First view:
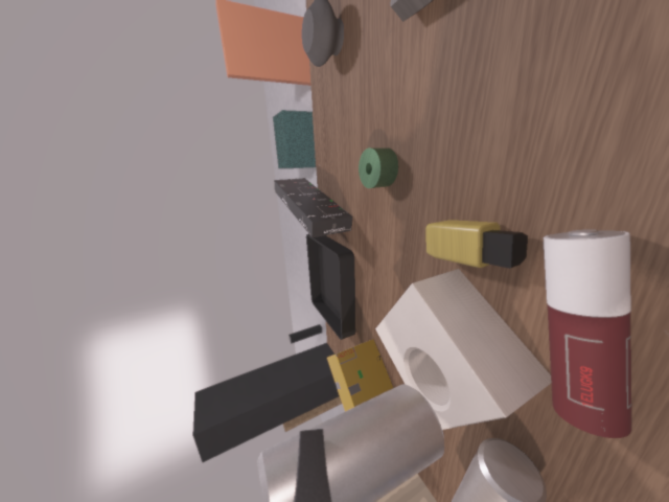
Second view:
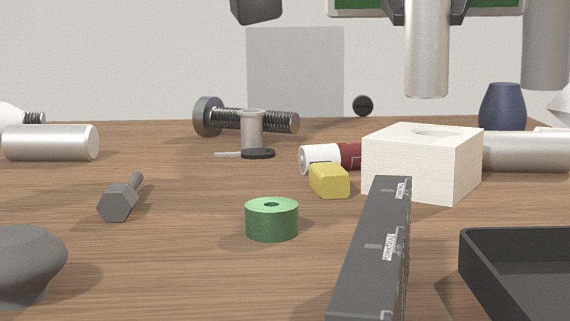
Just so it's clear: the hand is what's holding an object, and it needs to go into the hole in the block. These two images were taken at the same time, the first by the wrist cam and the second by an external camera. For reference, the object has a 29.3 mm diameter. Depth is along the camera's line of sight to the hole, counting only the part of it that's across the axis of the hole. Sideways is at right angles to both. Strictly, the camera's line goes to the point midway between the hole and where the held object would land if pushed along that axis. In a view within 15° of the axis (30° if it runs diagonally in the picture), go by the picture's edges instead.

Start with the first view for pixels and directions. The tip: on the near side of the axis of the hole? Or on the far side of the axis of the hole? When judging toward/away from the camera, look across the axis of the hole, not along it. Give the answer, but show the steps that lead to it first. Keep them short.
The first view: tip at [421, 417], hole at [424, 377]
The second view: tip at [425, 96], hole at [437, 131]
Let g be the gap along the axis, d the offset away from the first view's camera, and s the offset downward in the first view
s ≈ 13.3 mm
In the first view it looks 10.4 mm out along the axis: 0.84 g + 0.54 d - 0.03 s = 10.4
In the second view it looks -8.8 mm across the axis (right is positive): 0.97 d + 0.26 s = -8.8
Solving: g = 21.0 mm, d = -12.6 mm
=> Near side
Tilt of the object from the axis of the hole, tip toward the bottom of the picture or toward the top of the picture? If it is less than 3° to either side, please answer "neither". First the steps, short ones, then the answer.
Tip at [421, 417]
50 mm back along its center line: [319, 475]
If it were straight, that would be at [320, 479]
The difference has a component of 4.8 px toward the top of the picture
At about 3.49 px/mm, that's 4.8 / 3.49 = 1.4 mm
Its tail end leans asin(1.4 / 50) = 2° that way, so its tip points toward the bottom of the picture
=> neither
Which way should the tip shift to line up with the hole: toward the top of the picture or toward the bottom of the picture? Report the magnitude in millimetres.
Up, 13.3 mm
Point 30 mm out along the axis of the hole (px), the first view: [380, 401]
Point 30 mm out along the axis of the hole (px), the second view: [439, 85]
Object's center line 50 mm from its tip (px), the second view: [427, 20]
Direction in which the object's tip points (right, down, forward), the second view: [0.04, 0.97, 0.25]
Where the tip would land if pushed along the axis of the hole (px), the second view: [424, 126]
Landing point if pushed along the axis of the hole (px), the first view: [453, 397]
